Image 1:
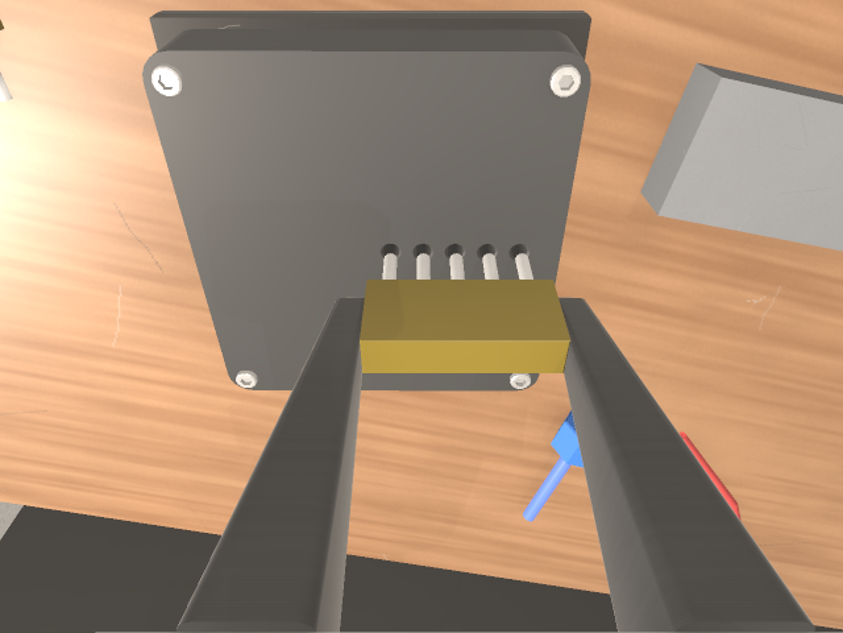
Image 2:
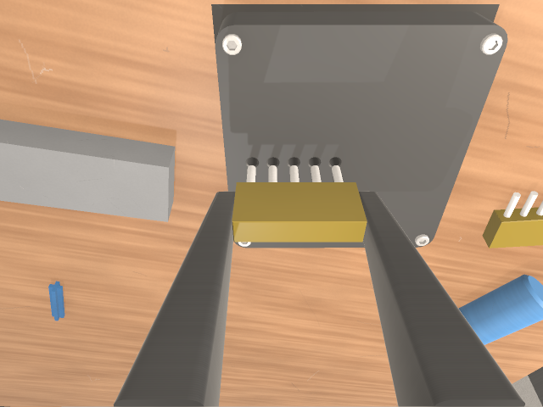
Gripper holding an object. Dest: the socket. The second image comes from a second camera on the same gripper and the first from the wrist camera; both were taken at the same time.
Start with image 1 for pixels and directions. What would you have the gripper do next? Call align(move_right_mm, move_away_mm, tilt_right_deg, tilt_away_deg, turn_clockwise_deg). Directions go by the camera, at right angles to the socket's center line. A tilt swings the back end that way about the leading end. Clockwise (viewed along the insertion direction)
align(-0.1, 0.4, 0, 0, 0)
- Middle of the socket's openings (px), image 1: (455, 252)
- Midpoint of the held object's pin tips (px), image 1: (456, 258)
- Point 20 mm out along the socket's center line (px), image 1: (458, 301)
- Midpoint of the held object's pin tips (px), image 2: (293, 168)
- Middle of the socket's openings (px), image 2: (293, 162)
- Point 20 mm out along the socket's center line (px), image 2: (296, 194)
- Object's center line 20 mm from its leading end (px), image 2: (296, 201)
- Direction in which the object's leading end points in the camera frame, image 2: [0.00, -0.64, 0.77]
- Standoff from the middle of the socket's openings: 3.6 mm
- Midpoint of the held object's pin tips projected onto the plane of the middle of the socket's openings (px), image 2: (293, 163)
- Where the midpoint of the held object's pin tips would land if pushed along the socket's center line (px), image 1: (455, 250)
